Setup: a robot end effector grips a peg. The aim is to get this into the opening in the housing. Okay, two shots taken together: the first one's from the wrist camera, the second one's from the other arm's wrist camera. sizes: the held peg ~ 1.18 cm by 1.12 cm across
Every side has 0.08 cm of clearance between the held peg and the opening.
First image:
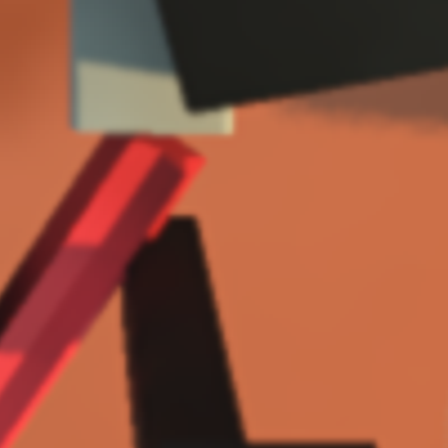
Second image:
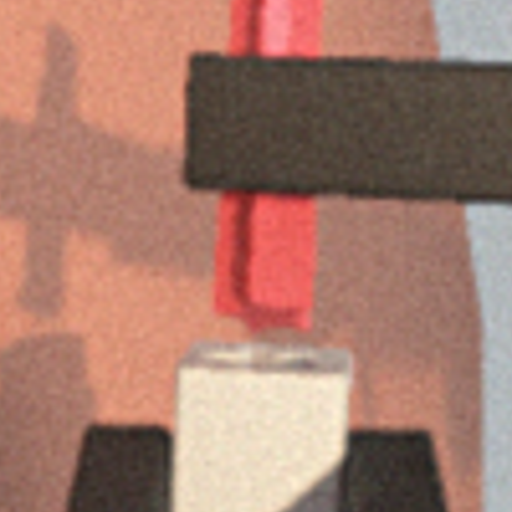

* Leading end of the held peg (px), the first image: [163, 139]
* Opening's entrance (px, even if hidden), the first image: [150, 99]
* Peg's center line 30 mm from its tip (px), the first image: [37, 326]
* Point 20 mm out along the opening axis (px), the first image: [148, 255]
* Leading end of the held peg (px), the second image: [266, 317]
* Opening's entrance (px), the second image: [265, 357]
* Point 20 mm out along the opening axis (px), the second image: [271, 182]
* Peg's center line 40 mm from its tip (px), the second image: [280, 17]
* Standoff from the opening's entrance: 5 mm
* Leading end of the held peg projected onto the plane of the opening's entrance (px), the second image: [265, 360]
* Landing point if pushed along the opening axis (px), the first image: [164, 100]
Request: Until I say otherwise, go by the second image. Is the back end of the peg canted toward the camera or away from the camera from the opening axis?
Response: Away
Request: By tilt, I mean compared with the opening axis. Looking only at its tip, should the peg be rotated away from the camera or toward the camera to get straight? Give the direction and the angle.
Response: Away from the camera, 30°
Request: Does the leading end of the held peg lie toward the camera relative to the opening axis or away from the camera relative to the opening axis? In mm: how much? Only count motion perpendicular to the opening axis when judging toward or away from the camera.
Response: Toward, 2 mm
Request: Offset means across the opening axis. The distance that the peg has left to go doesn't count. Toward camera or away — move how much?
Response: 2 mm away from the camera.
